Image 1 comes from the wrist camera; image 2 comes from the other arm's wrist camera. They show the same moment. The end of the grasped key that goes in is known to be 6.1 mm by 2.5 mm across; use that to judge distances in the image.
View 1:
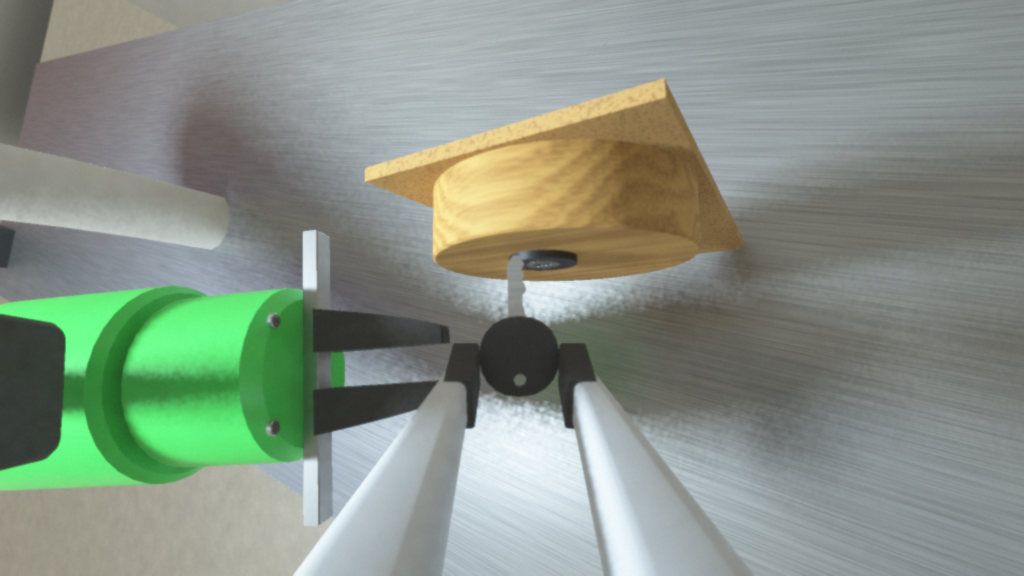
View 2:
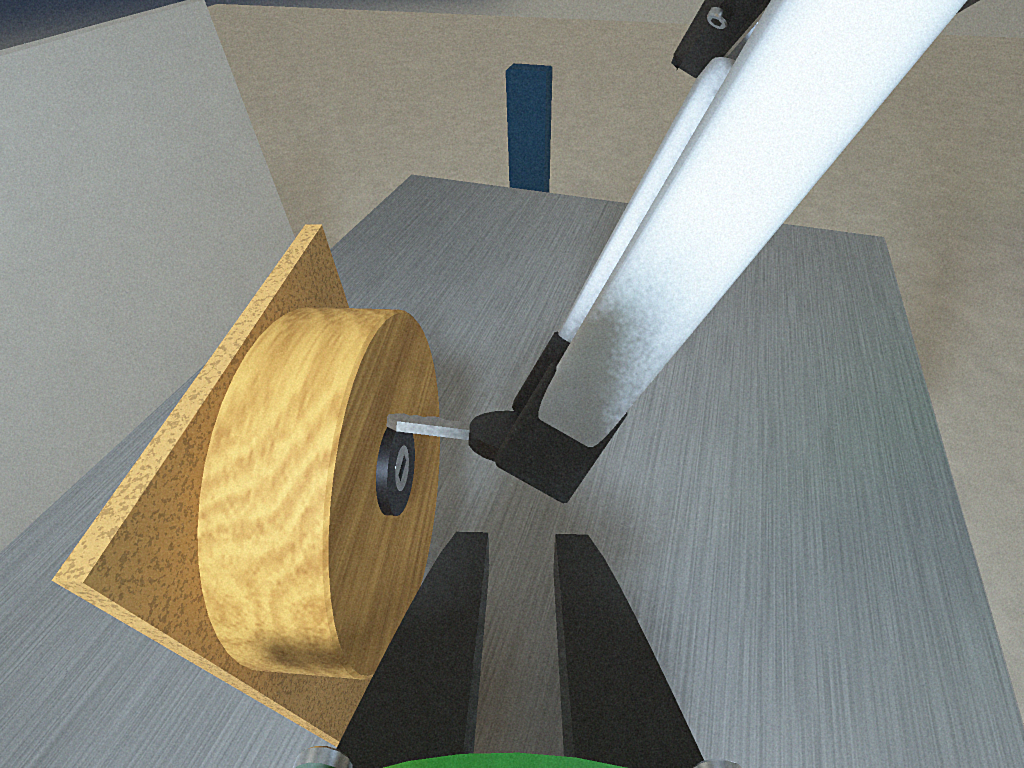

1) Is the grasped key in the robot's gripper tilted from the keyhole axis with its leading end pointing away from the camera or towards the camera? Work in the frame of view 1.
towards
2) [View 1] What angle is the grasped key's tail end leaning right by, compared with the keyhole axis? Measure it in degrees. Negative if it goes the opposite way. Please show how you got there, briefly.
Leading end at (515, 255)
30 mm back along its center line: (518, 347)
If it were straight, that would be at (517, 347)
The difference has a component of 1.6 px right
At about 3.11 px/mm, that's 1.6 / 3.11 = 0.5 mm
Its tail end leans asin(0.5 / 30) = 1° that way, so its leading end points left
=> 1
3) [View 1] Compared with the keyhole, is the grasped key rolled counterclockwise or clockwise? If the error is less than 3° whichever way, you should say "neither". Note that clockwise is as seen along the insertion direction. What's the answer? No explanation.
clockwise
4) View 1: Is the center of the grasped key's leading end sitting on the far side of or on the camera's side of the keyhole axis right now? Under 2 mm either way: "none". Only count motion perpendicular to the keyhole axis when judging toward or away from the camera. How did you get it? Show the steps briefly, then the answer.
View 1: leading end at (515, 255), keyhole at (543, 264)
View 2: leading end at (387, 420), keyhole at (402, 468)
Let g be the gap along the axis, d the offset away from view 1's camera, and s the offset to the right in view 1
s ≈ -9.4 mm
In view 1 it looks -3.1 mm out along the axis: 0.98 g + 0.19 d + 0.01 s = -3.1
In view 2 it looks -11.1 mm across the axis (down is positive): 0.88 d - 0.47 s = -11.1
Solving: g = 0.4 mm, d = -17.6 mm
=> camera's side
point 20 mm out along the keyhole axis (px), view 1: (544, 319)
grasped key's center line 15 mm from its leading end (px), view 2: (449, 427)
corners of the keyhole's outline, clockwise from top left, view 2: (404, 454), (406, 460), (400, 481), (398, 475)
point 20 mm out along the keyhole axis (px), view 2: (476, 471)
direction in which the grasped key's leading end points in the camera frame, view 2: [-0.99, -0.12, 0.03]
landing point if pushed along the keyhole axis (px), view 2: (386, 420)
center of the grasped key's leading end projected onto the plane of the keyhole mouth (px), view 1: (515, 255)
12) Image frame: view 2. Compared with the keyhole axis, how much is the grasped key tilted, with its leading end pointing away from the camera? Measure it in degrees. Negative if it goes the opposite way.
-3
